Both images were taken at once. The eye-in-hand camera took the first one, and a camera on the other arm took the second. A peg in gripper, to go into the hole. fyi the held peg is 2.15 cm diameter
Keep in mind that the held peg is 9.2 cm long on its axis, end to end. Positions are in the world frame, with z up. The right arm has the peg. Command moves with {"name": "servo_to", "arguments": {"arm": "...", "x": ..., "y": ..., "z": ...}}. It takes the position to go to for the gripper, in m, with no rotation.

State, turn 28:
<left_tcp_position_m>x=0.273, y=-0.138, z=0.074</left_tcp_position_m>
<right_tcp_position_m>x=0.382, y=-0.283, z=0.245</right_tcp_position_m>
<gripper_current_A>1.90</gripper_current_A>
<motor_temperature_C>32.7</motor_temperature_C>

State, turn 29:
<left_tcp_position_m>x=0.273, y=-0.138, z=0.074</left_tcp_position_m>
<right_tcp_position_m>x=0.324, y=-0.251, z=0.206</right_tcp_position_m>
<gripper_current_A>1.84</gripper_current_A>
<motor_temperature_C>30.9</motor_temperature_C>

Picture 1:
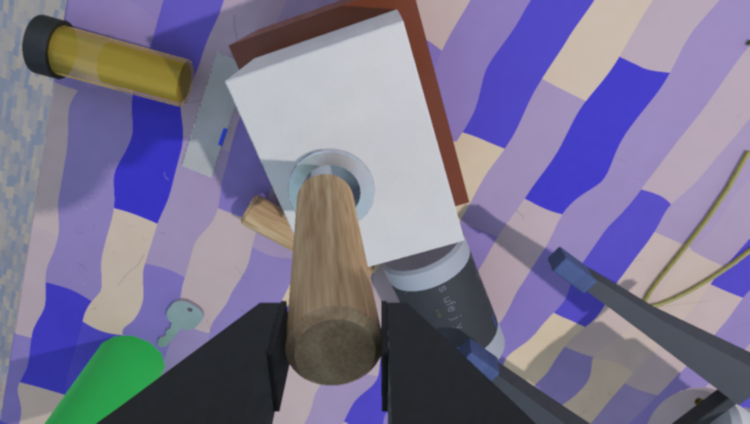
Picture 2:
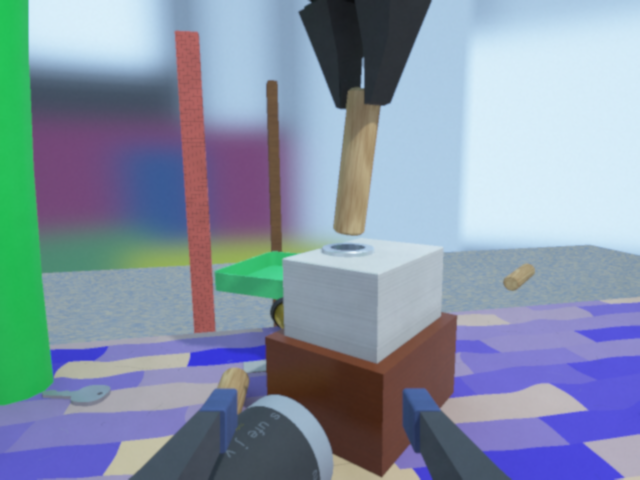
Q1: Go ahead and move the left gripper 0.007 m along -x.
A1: {"name": "servo_to", "arguments": {"arm": "left", "x": 0.266, "y": -0.138, "z": 0.074}}

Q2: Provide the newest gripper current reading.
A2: 1.84 A
